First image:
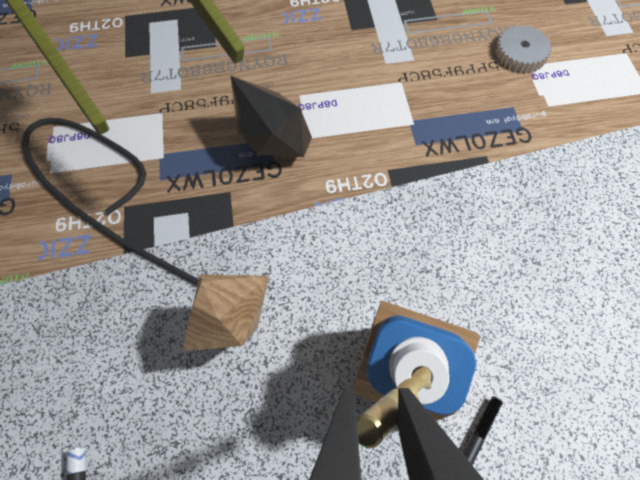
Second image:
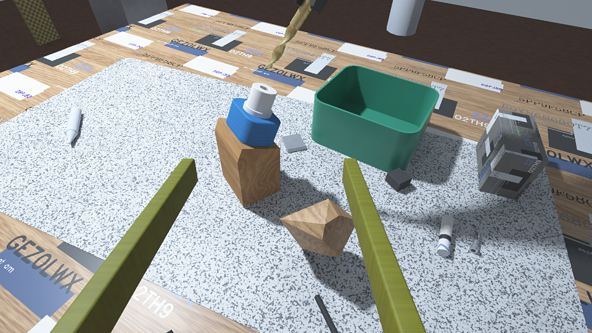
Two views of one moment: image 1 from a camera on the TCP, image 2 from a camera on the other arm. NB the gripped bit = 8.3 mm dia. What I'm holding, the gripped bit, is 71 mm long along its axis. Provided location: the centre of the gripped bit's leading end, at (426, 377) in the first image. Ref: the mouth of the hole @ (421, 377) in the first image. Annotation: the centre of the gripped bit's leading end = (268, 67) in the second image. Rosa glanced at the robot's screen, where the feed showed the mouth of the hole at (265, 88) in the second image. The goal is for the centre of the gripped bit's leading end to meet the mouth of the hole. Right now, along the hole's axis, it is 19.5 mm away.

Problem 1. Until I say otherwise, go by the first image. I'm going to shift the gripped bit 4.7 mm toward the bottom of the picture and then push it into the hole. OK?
Not yet. Swing the gripped bit's back end 16° to the right, pivoting on its leading end. Then make that move, and push it straight in.
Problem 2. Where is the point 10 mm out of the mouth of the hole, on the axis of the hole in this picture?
(423, 383)
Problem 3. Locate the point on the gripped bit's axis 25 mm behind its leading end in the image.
(410, 391)
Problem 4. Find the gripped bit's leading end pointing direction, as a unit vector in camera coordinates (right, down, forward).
[0.41, 0.06, 0.91]
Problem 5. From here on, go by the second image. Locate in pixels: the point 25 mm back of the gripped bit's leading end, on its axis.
(284, 42)
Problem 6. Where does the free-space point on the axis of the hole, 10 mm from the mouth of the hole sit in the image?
(268, 77)
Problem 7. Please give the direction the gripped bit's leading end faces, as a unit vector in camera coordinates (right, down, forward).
[-0.55, 0.60, 0.58]
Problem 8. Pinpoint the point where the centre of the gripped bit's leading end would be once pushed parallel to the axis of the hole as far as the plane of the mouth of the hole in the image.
(261, 88)
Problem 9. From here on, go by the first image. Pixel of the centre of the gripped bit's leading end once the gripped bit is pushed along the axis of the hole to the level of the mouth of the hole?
(422, 366)
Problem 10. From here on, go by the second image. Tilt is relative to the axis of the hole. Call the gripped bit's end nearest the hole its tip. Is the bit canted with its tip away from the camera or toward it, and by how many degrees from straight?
Tip away from the camera, 11°
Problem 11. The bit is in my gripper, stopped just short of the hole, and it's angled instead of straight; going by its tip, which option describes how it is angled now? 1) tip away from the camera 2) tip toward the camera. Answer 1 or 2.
1
